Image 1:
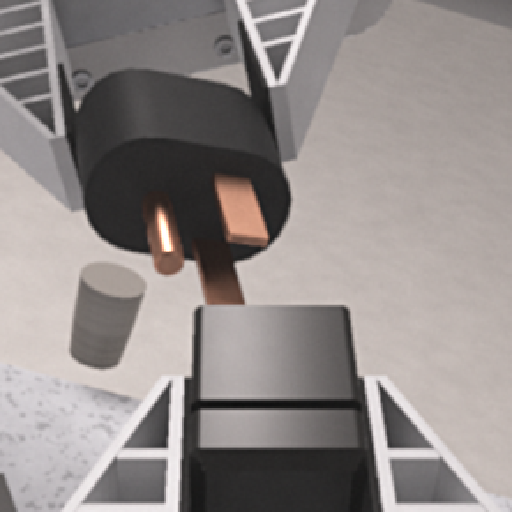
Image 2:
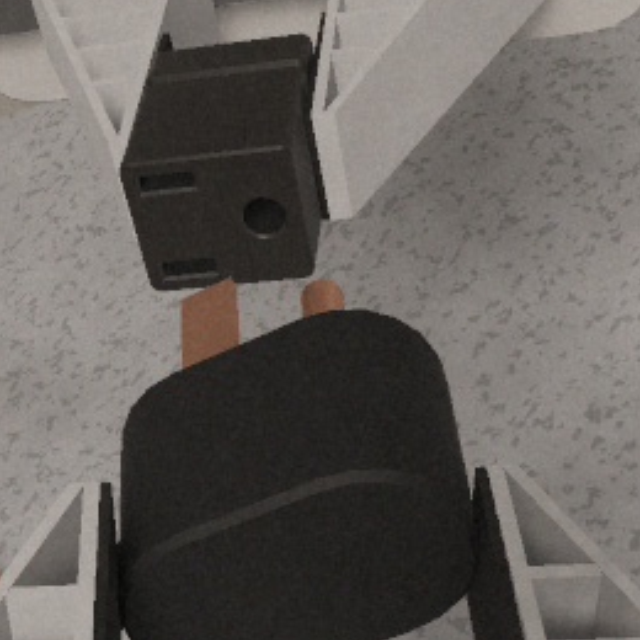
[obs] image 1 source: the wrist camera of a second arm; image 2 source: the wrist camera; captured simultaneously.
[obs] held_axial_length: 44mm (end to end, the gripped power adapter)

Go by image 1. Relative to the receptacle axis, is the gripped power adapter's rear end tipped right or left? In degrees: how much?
left, 9°

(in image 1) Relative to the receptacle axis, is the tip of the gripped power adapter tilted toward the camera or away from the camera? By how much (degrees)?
0°
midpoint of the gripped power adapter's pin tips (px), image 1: (205, 270)
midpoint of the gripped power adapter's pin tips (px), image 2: (274, 314)
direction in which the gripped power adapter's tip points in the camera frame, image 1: [0.16, 0.67, -0.73]
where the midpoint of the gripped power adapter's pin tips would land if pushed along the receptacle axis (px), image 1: (204, 355)
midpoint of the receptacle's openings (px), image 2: (217, 223)
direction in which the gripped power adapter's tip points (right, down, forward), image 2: [-0.02, -0.69, 0.72]
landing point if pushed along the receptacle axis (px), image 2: (291, 213)
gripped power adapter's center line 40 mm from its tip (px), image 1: (174, 141)
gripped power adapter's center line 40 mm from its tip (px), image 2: (294, 558)
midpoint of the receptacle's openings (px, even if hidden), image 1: (270, 356)

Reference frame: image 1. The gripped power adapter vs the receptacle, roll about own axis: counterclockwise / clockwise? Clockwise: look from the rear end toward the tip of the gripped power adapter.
counterclockwise

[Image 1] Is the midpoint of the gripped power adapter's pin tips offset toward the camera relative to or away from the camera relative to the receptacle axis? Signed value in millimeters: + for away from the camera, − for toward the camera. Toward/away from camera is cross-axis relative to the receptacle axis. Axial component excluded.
-0.4
